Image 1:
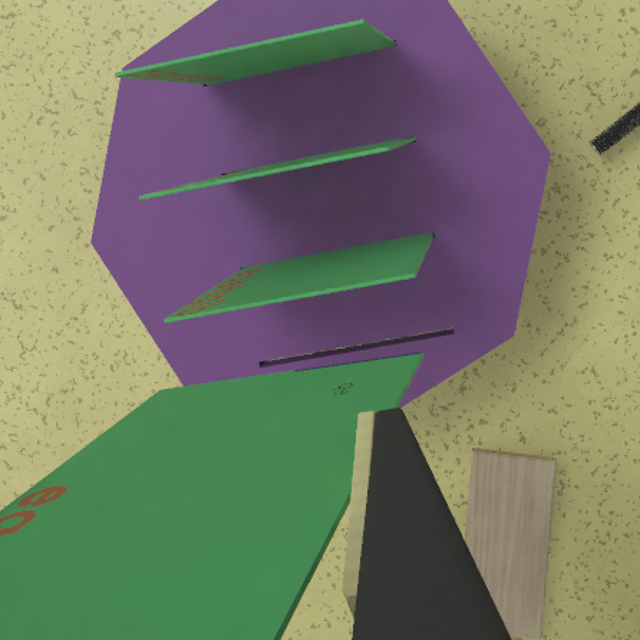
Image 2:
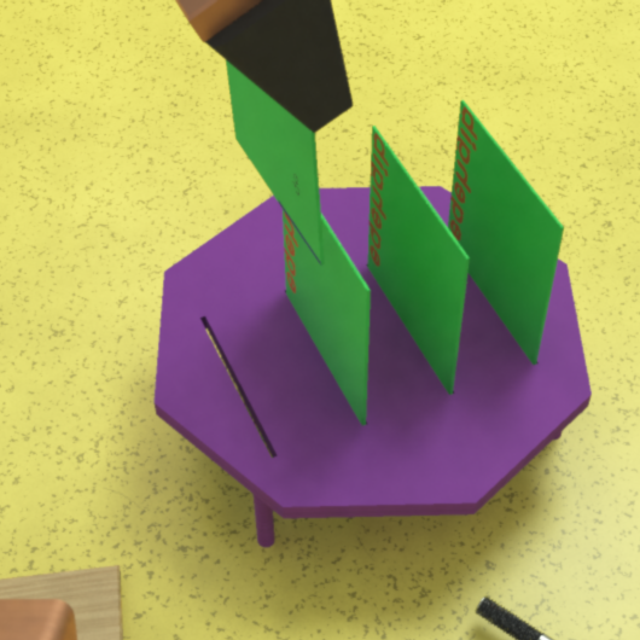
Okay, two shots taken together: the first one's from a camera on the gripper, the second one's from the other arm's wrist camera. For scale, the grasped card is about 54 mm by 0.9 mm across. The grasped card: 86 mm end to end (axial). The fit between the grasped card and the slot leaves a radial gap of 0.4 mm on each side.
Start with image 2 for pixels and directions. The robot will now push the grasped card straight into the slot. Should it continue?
Not yet. Swing the grasped card's rear end 2 deg right and 5 deg to the near side, pivoting on its leading end. Move the grasped card 14 mm left and 4 mm to the near side. Then slide it straight in.
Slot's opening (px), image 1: [355, 348]
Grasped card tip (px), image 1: [288, 373]
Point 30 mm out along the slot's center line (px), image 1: [333, 386]
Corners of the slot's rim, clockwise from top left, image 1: [260, 361], [451, 328], [452, 334], [262, 367]
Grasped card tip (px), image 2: [277, 198]
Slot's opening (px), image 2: [237, 383]
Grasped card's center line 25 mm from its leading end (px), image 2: [268, 107]
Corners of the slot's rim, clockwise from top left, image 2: [200, 319], [206, 317], [276, 454], [270, 456]
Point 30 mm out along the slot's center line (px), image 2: [229, 309]
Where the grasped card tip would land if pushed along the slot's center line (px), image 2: [286, 369]
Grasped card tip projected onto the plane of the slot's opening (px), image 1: [347, 295]
